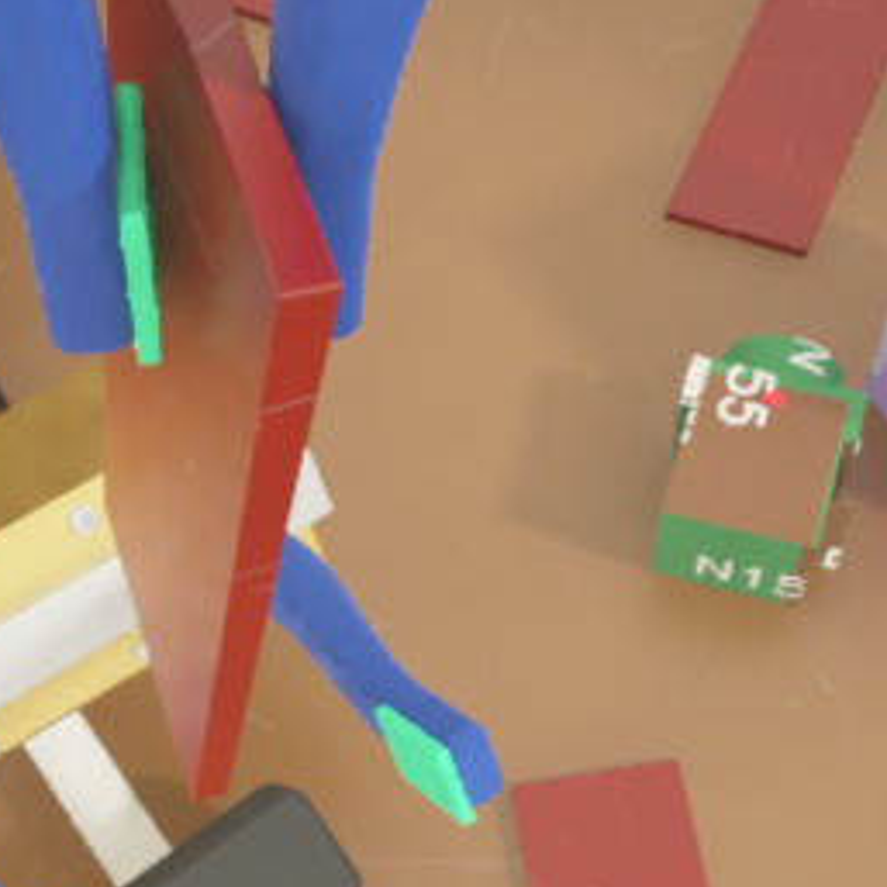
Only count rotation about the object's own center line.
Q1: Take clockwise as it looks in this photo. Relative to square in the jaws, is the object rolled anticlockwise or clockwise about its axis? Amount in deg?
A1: 13° anticlockwise
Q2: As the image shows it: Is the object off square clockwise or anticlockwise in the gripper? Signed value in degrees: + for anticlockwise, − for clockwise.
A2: 13
